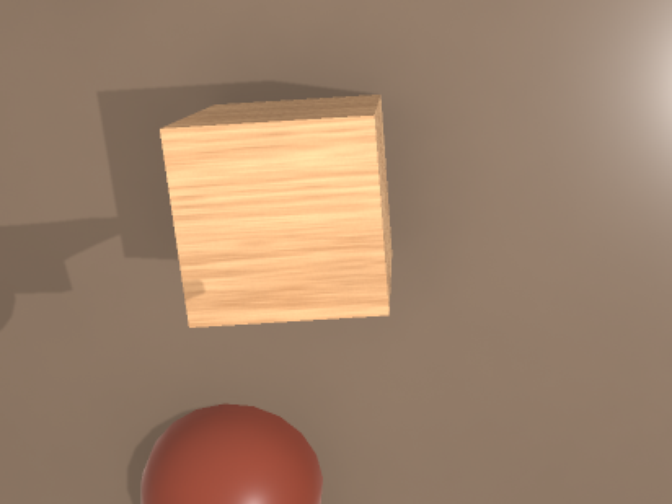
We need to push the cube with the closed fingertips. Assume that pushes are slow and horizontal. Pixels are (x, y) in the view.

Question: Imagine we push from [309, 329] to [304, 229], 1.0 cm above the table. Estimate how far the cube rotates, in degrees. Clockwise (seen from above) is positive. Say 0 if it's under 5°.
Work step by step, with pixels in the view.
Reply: In the view, it goes mostly up.
The center of mass is at [293, 200]. Projected to the push's height, it's at [302, 186].
The push's line passes through the center of mass.
Pushing up, through the center of mass, slides it with almost no turn.
Answer: 0
